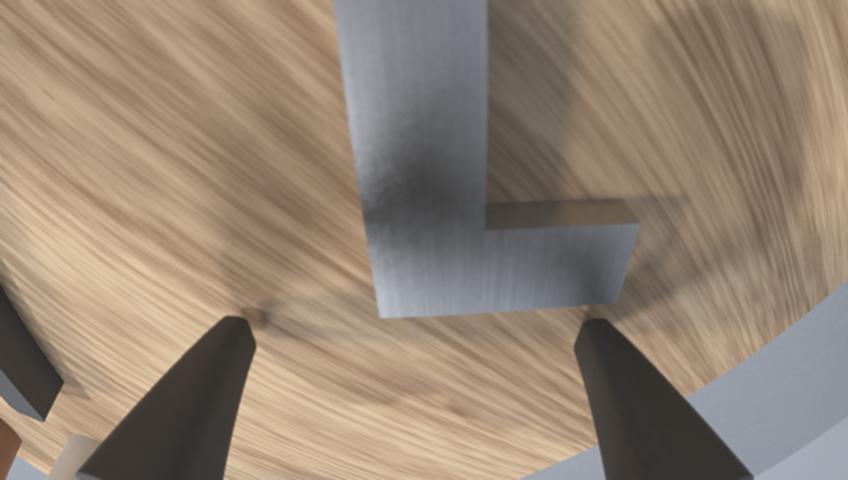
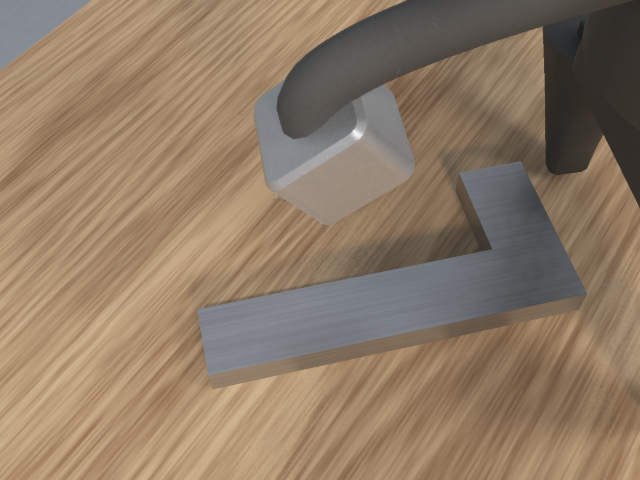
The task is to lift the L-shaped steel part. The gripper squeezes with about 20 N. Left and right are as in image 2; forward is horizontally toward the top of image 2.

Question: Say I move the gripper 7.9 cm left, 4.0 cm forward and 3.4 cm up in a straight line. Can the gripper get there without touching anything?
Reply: Yes.
